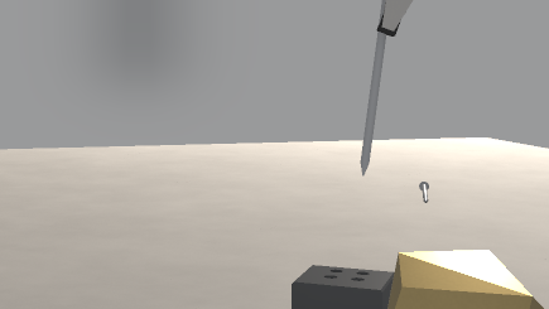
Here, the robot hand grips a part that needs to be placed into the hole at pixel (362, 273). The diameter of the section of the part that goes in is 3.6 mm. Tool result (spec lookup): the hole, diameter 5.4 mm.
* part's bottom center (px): [363, 175]
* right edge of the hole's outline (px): [369, 273]
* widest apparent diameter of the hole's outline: 13 px
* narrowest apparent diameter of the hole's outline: 3 px
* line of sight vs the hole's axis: 77°
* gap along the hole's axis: 40 mm
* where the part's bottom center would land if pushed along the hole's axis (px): [364, 276]
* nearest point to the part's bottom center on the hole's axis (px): [361, 174]
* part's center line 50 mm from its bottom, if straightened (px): [361, 52]
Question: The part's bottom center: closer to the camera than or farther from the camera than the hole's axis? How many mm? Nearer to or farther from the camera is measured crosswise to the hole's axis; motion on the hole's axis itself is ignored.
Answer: Hard to tell from this view: probably between 10 mm closer and 0 mm. I'd look again from closer, or from another side.
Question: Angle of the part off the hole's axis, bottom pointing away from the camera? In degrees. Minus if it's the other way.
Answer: 0
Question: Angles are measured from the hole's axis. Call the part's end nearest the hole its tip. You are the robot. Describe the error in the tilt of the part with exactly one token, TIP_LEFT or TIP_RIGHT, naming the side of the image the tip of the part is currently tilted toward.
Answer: TIP_LEFT
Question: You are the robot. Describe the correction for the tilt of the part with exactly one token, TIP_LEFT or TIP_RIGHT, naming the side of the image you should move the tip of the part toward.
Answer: TIP_RIGHT
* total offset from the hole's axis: 5 mm
